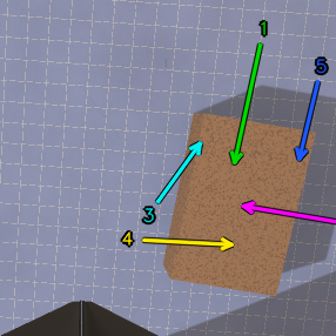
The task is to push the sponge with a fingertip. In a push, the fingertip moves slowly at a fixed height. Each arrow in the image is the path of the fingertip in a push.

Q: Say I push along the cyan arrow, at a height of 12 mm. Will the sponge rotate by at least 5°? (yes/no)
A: yes
